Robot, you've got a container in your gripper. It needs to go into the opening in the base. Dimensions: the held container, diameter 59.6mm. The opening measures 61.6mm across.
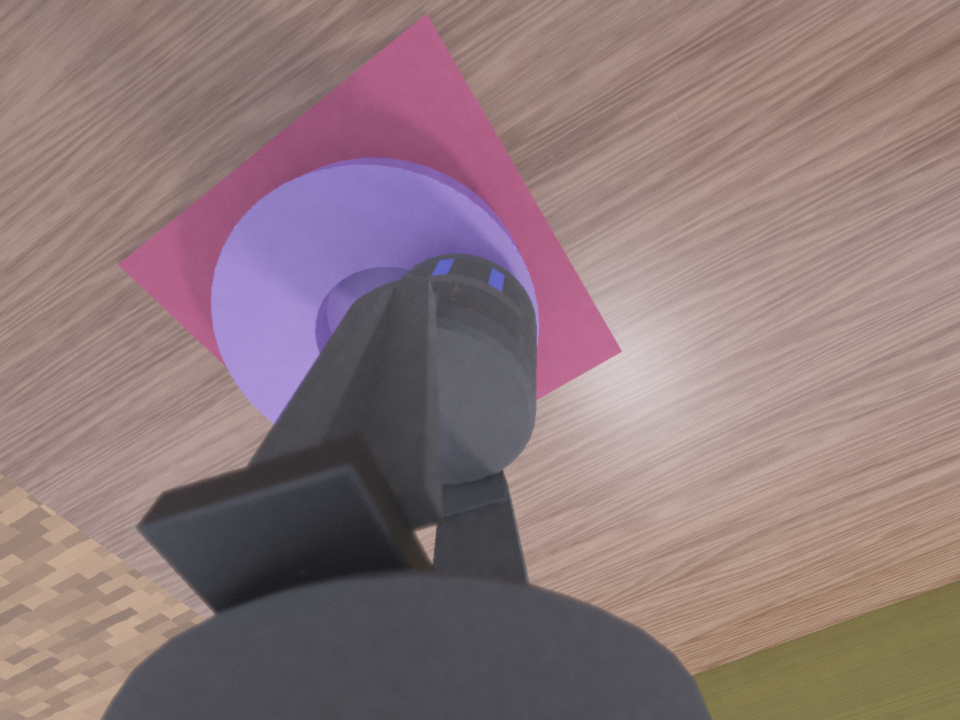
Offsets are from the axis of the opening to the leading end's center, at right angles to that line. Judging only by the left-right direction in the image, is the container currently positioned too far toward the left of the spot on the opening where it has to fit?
No

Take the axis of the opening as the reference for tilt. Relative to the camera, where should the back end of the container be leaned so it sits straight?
Toward the camera

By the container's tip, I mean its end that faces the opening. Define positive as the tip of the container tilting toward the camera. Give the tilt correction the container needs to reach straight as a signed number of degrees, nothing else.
-3

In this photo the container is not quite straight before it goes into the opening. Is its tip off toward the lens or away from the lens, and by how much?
Toward the lens, 3°

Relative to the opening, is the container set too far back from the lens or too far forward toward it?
Too far forward toward the lens, 12 mm.

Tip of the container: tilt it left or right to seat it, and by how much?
Left by 8°
